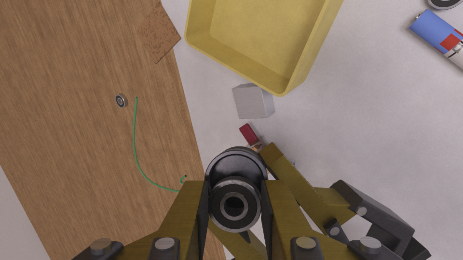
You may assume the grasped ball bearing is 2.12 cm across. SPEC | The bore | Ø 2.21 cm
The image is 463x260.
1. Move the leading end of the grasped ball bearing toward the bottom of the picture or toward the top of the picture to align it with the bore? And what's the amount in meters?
Up, 0.0077 m
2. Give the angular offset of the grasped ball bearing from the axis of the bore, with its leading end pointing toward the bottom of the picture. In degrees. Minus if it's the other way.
-4
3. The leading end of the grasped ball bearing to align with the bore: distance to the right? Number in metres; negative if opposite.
0.0000
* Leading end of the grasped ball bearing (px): [235, 201]
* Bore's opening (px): [235, 182]
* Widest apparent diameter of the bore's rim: 54 px
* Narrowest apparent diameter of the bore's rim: 52 px
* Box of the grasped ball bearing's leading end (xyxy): [210, 175, 261, 226]
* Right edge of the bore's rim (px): [262, 182]
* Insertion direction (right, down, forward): [0.09, -0.01, 1.00]
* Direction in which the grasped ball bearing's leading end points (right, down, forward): [0.12, -0.08, 0.99]
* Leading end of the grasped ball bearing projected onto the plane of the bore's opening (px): [235, 200]
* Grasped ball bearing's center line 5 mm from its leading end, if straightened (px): [234, 204]
